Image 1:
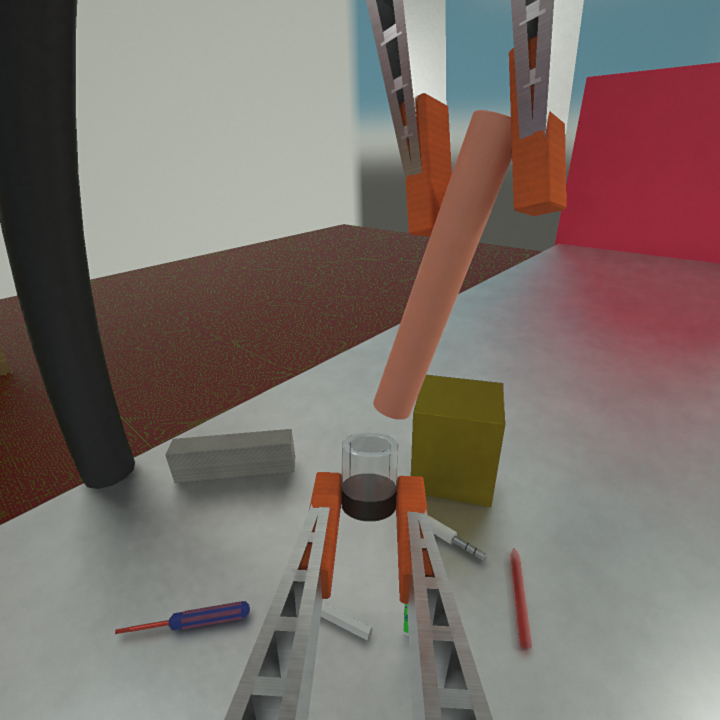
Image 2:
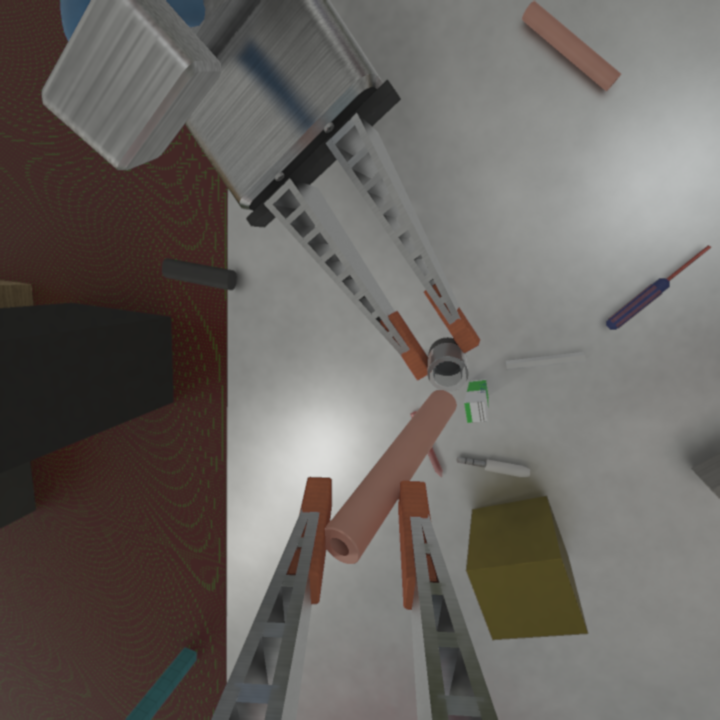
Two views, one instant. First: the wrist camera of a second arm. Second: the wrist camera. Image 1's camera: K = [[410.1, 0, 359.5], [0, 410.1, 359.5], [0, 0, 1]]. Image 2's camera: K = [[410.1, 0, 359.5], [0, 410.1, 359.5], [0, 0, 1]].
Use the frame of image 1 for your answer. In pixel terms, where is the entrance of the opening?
(370, 443)
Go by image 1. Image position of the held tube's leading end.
(391, 407)
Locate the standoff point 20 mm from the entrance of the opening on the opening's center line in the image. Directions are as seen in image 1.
(371, 387)
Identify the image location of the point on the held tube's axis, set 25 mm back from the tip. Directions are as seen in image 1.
(414, 345)
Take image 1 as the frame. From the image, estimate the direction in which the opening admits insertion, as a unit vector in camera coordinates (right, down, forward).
[-0.02, 0.98, 0.22]
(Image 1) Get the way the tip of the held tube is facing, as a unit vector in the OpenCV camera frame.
[-0.27, 0.87, 0.42]
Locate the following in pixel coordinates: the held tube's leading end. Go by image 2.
(442, 402)
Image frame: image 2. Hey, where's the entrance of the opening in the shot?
(447, 374)
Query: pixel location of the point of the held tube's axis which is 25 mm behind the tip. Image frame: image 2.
(422, 430)
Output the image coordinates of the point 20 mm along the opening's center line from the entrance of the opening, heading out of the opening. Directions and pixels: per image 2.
(448, 395)
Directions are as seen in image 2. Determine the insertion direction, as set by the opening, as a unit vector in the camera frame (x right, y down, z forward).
[0.17, -0.44, 0.88]
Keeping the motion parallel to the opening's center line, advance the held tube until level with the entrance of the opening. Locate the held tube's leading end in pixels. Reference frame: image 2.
(442, 391)
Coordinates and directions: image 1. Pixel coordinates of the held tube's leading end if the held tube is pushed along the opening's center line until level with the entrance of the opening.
(390, 436)
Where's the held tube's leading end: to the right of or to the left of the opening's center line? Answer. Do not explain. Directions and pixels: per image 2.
left
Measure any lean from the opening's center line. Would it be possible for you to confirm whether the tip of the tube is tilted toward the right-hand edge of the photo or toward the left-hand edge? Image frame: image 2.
It is tilted toward the right-hand edge.
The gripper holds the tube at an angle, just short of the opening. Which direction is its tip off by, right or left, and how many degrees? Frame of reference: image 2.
Right, 20 degrees
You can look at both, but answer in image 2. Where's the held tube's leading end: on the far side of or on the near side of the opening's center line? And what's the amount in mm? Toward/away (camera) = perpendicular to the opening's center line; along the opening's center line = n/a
far side, 9 mm
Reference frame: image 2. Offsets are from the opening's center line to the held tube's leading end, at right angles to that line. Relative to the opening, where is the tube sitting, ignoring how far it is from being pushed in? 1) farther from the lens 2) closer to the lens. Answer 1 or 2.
1
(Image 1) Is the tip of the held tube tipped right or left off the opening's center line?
left
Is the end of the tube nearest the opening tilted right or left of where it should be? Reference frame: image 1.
left
